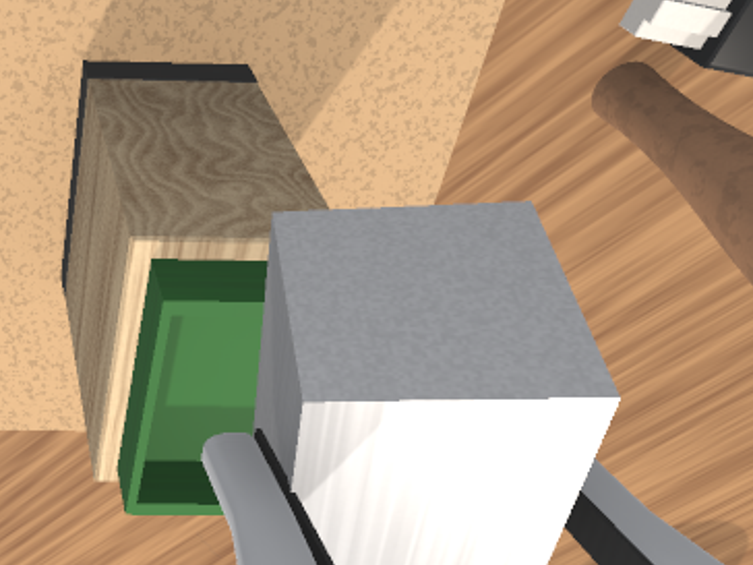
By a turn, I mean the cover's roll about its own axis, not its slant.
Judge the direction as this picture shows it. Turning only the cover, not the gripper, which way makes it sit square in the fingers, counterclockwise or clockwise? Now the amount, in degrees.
clockwise, 10°
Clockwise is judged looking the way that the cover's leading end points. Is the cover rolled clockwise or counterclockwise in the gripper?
counterclockwise
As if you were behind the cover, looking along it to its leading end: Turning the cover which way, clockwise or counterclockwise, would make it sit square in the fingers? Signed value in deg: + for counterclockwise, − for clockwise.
-10
